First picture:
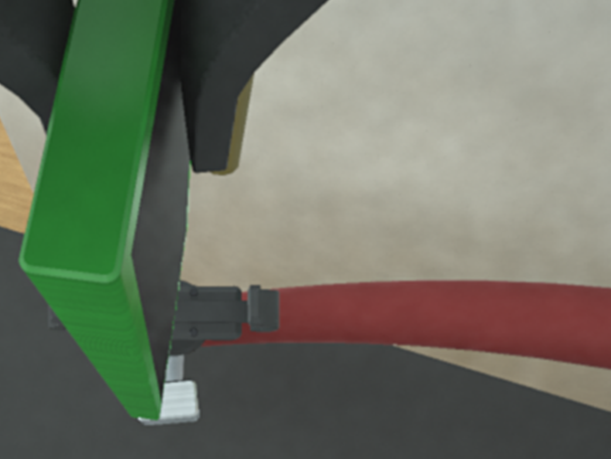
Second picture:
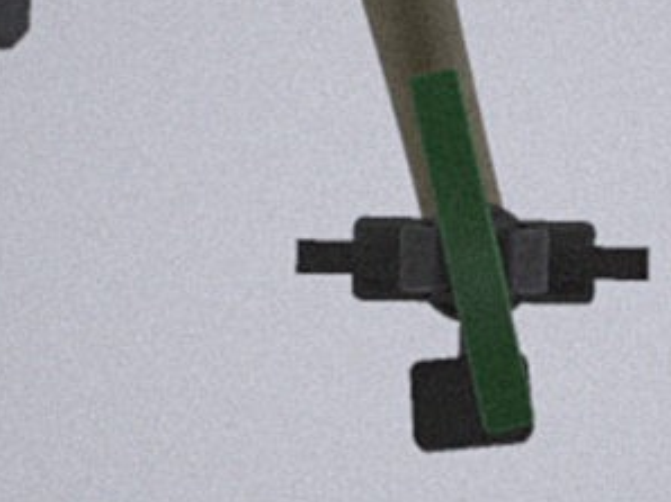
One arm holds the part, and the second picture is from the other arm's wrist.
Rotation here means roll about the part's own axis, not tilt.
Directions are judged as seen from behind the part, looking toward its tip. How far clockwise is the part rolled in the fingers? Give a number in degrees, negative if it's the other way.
14

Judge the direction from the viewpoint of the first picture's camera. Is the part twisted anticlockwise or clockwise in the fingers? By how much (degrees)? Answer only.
clockwise, 14°

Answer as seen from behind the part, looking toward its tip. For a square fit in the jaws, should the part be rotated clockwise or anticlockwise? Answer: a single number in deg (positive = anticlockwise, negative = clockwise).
14
